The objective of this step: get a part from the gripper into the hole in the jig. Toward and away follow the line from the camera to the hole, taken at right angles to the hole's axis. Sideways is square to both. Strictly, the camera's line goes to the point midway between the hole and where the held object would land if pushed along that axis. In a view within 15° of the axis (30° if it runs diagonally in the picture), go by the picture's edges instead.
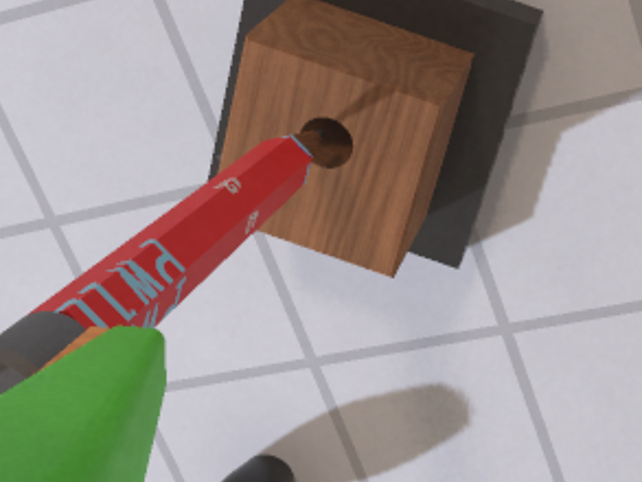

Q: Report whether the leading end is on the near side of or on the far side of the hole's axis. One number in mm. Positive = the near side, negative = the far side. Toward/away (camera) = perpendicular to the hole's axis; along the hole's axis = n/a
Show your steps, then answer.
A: Leading end at [320, 131], hole at [326, 143]
Gap along the axis ≈ 1.2 mm
Pushed straight in, it lands at [322, 129]
Its miss has a component of 8.7 px to the near side
Scale that way ≈ 4.24 px/mm
Offset = 8.7 / 4.24 = 2.1 mm
So: +2.1

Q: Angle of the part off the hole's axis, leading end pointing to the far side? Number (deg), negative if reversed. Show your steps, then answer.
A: Leading end at [320, 131]
50 mm back along its center line: [237, 201]
If it were straight, that would be at [219, 255]
The difference has a component of 49.9 px to the near side
At about 5.08 px/mm, that's 49.9 / 5.08 = 9.8 mm
Its tail end leans asin(9.8 / 50) = 11° that way, so its leading end points to the far side
So: +11

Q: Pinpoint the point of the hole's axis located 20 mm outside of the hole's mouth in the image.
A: [291, 186]

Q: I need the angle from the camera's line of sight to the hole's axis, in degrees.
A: 31

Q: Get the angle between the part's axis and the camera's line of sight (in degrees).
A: 20

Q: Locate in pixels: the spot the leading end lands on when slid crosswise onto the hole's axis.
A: [324, 145]
